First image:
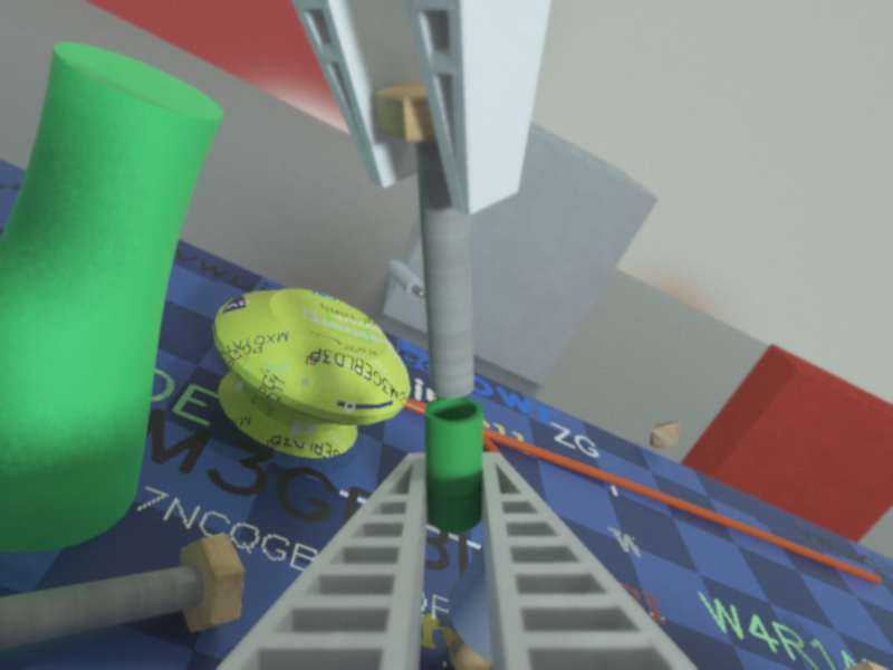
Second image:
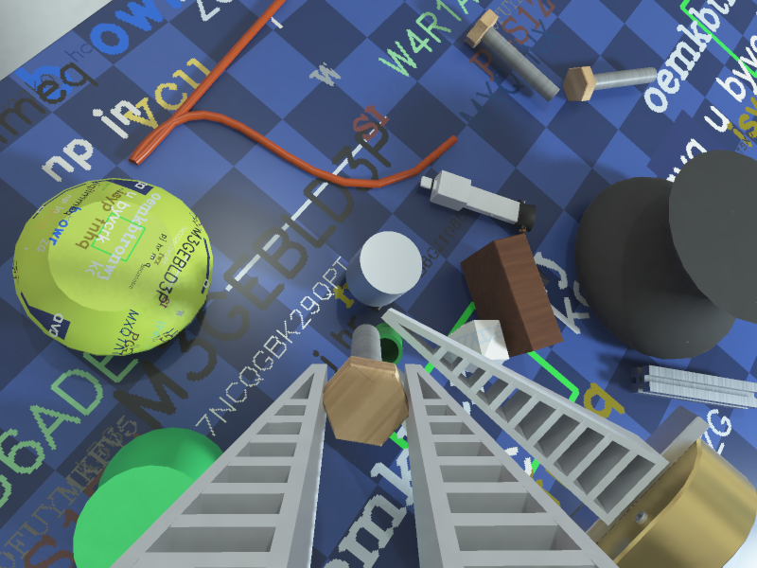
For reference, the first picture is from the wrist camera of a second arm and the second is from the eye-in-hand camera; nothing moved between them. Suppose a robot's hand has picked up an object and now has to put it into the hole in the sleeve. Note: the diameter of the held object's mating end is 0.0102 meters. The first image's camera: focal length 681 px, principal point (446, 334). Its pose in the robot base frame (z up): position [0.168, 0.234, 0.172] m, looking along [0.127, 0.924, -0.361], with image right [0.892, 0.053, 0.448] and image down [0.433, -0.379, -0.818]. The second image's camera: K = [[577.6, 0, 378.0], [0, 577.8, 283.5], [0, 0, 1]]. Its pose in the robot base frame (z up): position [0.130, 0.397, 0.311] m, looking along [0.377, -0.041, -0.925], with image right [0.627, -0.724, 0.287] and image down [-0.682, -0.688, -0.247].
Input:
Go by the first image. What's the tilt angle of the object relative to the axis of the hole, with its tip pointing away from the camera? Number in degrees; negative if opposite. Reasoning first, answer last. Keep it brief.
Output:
If it were straight, the object would be seen about 63° from end-on
It's seen about 58° from end-on
Its back end leans 63 - 58 = 5° toward the camera, so its tip points away from the camera
Answer: +5
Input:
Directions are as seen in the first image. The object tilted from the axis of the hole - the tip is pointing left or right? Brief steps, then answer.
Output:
Tip at (452, 386)
50 mm back along its center line: (442, 175)
If it were straight, that would be at (450, 170)
The difference has a component of 7.5 px left
At about 4.89 px/mm, that's 7.5 / 4.89 = 1.5 mm
Its back end leans asin(1.5 / 50) = 2° that way, so its tip points right
Answer: right
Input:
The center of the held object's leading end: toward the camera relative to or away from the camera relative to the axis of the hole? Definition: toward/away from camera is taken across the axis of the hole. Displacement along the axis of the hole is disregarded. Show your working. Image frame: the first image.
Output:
The first image: tip at (452, 386), hole at (453, 409)
The second image: tip at (366, 337), hole at (385, 351)
Let g be the gap along the axis, d the offset away from the first image's camera, and s the offset to the right in the first image
s ≈ -0.3 mm
In the first image it looks 5.4 mm out along the axis: 0.88 g + 0.48 d = 5.4
In the second image it looks -7.6 mm across the axis (right is positive): -0.82 d + 0.58 s = -7.6
Solving: g = 1.2 mm, d = 9.1 mm
Answer: away
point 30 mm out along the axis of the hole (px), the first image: (452, 281)
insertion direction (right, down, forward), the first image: [0.01, 0.93, 0.38]
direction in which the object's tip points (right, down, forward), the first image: [0.04, 0.88, 0.47]
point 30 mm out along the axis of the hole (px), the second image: (383, 371)
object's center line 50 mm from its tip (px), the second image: (365, 383)
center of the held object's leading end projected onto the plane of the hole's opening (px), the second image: (366, 336)
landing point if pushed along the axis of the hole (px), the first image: (452, 391)
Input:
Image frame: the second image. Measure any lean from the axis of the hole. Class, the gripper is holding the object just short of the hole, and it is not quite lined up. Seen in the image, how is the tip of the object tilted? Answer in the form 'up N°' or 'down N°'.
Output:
up 5°
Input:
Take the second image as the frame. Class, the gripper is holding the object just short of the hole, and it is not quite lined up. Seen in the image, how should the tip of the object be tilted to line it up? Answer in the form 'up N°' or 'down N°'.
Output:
down 5°
